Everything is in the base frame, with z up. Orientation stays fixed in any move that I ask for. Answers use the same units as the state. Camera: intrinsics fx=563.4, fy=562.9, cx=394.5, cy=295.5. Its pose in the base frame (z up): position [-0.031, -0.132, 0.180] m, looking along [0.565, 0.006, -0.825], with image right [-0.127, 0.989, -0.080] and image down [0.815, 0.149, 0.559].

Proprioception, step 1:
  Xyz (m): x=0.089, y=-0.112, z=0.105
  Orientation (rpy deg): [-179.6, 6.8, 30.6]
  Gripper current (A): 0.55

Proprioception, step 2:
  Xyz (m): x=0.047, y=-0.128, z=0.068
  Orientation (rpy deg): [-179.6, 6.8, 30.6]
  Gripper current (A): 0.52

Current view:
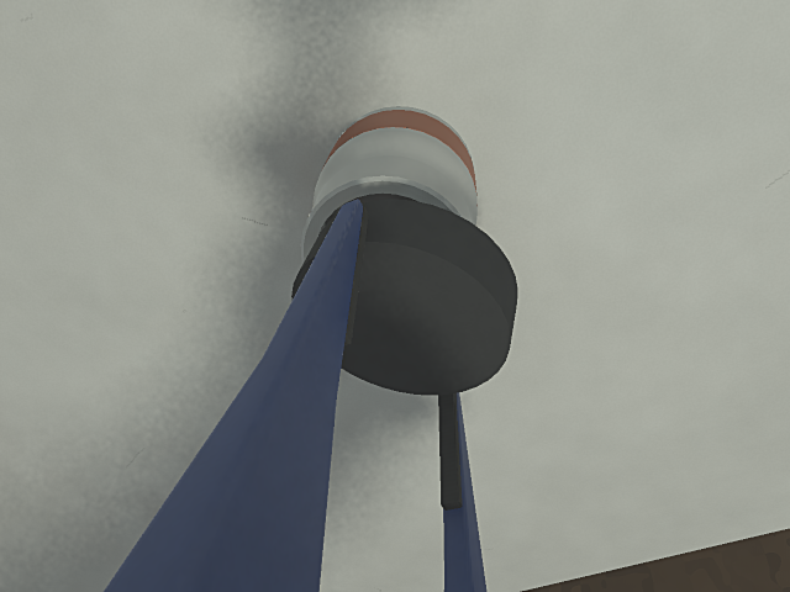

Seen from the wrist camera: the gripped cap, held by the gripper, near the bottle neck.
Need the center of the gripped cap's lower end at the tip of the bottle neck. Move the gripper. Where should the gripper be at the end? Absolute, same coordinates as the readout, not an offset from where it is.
x=0.046, y=-0.135, z=0.059
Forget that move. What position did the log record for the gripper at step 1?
x=0.089, y=-0.112, z=0.105
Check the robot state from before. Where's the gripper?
x=0.047, y=-0.128, z=0.068
